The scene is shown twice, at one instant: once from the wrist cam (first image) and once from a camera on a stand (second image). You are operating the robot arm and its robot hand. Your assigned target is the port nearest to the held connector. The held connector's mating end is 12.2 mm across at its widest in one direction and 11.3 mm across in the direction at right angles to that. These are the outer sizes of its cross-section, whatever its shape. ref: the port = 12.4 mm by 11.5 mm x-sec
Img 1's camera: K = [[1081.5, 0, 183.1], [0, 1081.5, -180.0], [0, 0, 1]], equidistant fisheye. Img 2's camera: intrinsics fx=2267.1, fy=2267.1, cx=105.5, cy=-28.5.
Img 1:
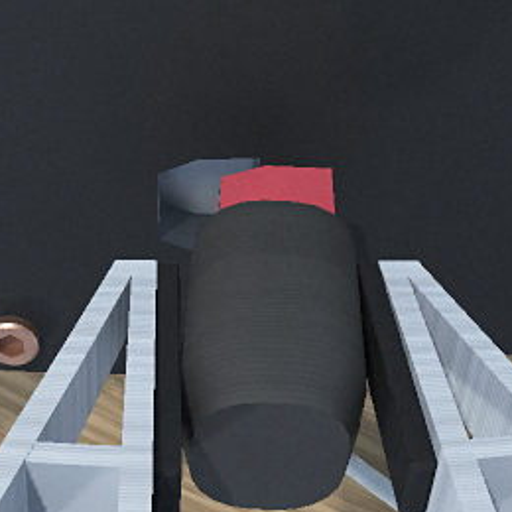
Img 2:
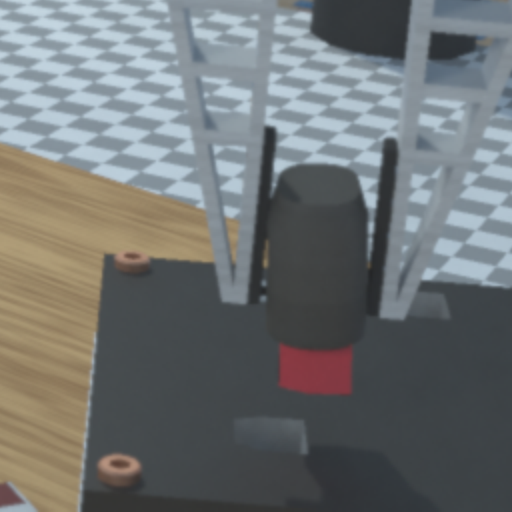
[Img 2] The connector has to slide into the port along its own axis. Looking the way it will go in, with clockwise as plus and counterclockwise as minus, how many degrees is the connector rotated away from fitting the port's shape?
+2.2°
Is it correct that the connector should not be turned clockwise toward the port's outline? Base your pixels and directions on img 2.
Yes
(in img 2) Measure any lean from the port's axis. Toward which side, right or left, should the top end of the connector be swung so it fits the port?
right
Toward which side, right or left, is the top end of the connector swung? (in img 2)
left
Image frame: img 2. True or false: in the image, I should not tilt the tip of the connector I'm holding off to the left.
False
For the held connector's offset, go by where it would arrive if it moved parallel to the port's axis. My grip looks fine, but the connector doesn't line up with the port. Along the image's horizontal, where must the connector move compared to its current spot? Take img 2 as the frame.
To the left of it.
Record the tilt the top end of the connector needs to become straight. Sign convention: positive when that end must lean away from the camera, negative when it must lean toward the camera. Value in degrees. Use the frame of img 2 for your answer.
8.7°
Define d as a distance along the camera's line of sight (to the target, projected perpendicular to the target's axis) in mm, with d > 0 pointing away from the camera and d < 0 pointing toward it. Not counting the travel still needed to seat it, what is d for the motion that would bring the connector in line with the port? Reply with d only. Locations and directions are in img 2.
-5
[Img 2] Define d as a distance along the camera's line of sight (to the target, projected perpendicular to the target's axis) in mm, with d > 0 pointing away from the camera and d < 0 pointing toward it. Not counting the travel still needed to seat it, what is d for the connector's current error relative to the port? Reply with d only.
5
